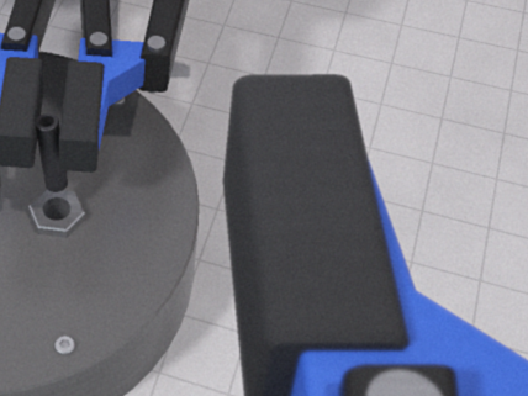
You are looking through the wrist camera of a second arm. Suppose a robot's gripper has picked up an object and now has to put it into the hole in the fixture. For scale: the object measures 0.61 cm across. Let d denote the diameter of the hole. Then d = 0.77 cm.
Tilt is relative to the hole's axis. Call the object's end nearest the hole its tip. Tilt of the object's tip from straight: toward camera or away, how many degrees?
Toward, 6°
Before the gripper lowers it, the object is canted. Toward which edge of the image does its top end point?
Left
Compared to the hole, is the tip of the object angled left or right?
Right.
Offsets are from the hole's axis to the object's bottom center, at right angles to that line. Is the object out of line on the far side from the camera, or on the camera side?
On the far side from the camera, 2.1 mm.
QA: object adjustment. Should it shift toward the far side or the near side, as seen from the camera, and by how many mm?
Near side, 2.1 mm
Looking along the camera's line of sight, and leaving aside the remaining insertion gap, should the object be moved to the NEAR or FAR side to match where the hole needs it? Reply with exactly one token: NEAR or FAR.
NEAR
